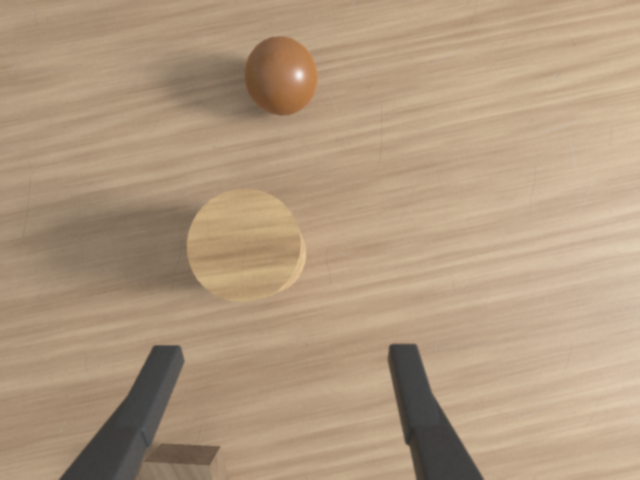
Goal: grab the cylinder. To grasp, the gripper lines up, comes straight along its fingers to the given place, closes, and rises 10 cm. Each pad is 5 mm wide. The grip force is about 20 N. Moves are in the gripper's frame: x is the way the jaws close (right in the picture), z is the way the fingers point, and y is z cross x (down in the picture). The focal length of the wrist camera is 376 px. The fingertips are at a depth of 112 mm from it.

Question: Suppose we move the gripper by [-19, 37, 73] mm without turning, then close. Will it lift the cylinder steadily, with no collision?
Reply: No

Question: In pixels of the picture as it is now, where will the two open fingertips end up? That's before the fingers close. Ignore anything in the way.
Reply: [204, 299] and [322, 298]

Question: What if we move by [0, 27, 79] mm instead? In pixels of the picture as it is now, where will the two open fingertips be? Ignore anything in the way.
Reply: [240, 276] and [358, 276]

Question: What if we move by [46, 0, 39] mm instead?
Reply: [333, 277] and [489, 276]
